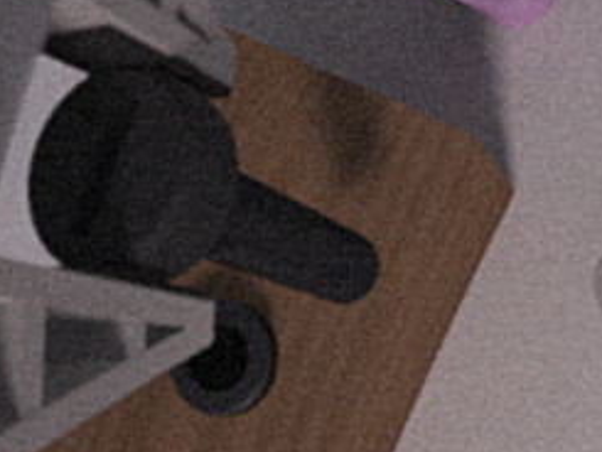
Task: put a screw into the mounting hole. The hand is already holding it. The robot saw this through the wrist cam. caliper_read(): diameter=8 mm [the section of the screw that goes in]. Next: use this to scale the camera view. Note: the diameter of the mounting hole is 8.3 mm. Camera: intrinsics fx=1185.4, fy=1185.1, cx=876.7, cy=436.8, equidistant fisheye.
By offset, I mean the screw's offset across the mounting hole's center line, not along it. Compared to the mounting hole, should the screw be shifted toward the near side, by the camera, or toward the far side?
Toward the far side, 15 mm.
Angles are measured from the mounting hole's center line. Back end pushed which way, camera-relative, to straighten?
Toward the camera.
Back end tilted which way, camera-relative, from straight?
Away from the camera.
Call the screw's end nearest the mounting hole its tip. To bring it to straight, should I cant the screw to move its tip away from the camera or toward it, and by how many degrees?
Tip away from the camera, 5°
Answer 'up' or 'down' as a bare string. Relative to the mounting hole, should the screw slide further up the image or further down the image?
down
